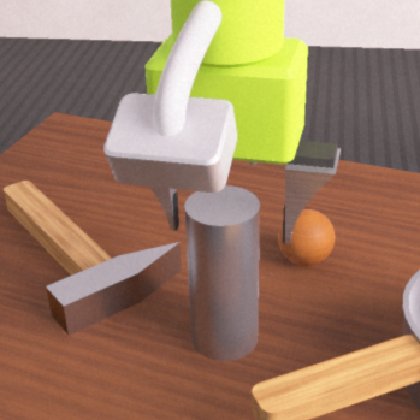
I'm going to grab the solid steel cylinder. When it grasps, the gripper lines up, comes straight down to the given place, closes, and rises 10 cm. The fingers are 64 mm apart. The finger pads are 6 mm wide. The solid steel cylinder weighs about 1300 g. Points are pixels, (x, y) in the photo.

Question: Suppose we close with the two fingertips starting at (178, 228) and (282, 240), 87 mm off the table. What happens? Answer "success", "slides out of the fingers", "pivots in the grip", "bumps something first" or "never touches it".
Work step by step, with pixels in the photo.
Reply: Way in: clear.
The fingers overlap it by 18 mm from their tips.
Width at the pads: 45 mm
Once gripped, the pads press on it about 5° from head-on.
Weight: about 1300 g
Center of mass: (223, 275), 3 mm horizontally from the middle of where it's gripped
The pads can hold that.
Answer: success
